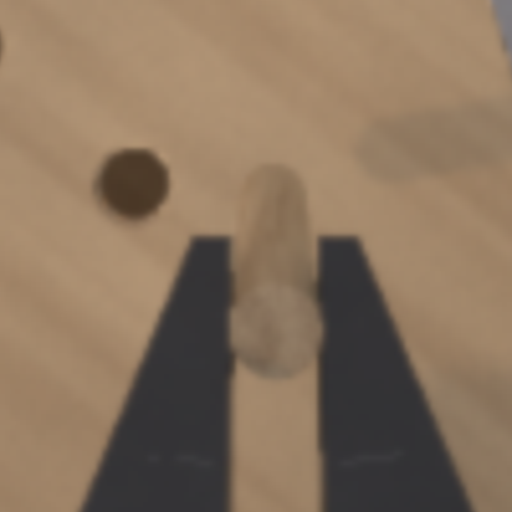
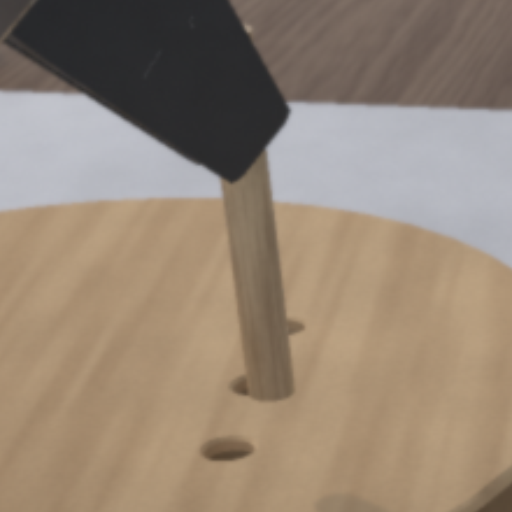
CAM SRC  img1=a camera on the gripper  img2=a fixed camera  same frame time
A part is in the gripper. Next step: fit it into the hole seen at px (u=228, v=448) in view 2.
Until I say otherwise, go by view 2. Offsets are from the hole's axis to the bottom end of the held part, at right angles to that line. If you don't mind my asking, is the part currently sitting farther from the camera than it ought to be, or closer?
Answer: closer

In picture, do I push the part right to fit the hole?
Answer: No

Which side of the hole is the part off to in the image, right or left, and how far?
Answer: Right, 5.4 mm

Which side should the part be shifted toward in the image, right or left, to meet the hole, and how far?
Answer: Left, 5.4 mm
